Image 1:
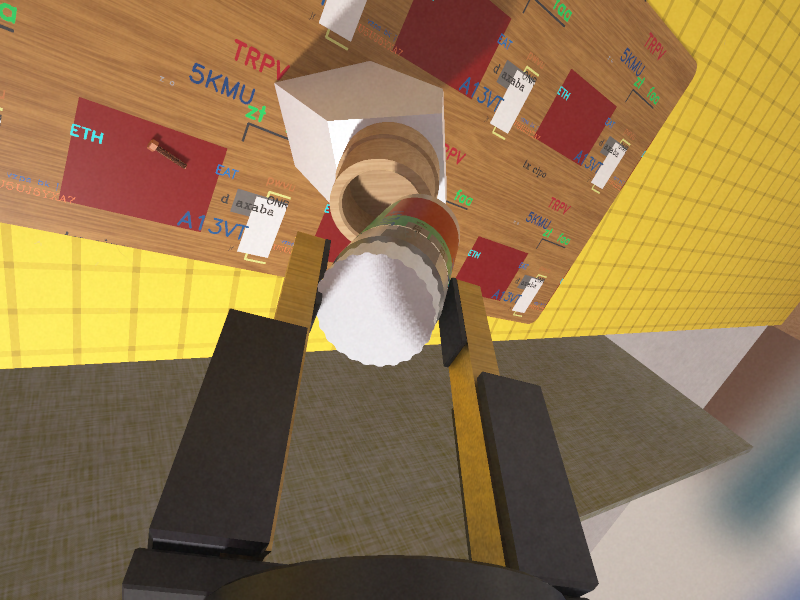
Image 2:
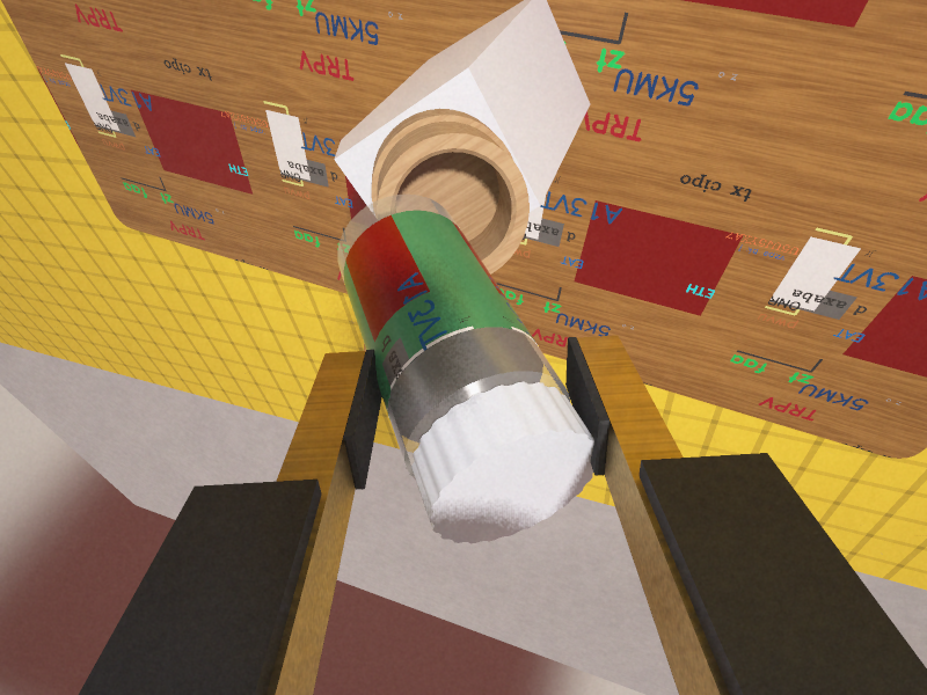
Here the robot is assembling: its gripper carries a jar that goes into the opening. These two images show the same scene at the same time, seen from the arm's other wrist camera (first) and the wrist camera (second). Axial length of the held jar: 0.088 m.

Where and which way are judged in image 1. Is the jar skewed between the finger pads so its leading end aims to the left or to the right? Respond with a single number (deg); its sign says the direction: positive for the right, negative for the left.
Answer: 18
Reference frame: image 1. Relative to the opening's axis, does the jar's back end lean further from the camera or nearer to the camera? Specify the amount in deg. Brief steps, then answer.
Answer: Leading end at [419, 234]
50 mm back along its center line: [398, 269]
If it were straight, that would be at [412, 305]
The difference has a component of 29.1 px nearer to the camera
At about 2.13 px/mm, that's 29.1 / 2.13 = 13.7 mm
Its back end leans asin(13.7 / 50) = 16° that way, so its leading end points further from the camera
=> nearer, 16°
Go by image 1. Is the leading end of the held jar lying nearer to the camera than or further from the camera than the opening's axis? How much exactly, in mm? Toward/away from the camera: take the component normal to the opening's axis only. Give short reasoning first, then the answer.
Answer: Image 1: leading end at [419, 234], opening at [381, 209]
Image 2: leading end at [398, 248], opening at [454, 214]
Let g be the gap along the axis, d the offset away from image 1's camera, and s the offset to the right in image 1
s ≈ 19.5 mm
In image 1 it looks 6.8 mm out along the axis: 0.5 g + 0.86 d - 0.08 s = 6.8
In image 2 it looks 2.8 mm out along the axis: 0.31 g - 0.95 d - 0.06 s = 2.8
Solving: g = 15.3 mm, d = 0.8 mm
=> further, 0.8 mm
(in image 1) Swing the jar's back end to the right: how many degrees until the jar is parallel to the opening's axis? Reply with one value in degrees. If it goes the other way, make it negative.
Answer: 8
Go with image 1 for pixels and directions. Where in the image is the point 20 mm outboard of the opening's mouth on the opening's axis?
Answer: [376, 231]
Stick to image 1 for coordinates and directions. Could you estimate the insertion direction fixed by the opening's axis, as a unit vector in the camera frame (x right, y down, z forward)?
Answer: [0.09, -0.64, 0.76]
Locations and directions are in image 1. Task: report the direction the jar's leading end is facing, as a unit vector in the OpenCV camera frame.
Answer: [0.19, -0.38, 0.91]
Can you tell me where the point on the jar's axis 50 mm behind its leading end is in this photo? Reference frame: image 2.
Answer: [452, 358]
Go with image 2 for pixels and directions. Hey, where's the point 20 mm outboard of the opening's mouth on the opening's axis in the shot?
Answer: [462, 234]
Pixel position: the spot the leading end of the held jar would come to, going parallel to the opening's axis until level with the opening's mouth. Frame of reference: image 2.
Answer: [397, 231]
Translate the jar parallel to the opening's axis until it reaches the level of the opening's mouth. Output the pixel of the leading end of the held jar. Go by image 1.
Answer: [421, 217]
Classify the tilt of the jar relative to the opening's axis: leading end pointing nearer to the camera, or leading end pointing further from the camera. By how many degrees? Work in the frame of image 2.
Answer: nearer, 15°
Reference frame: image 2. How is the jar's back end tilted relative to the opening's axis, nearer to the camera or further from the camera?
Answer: further
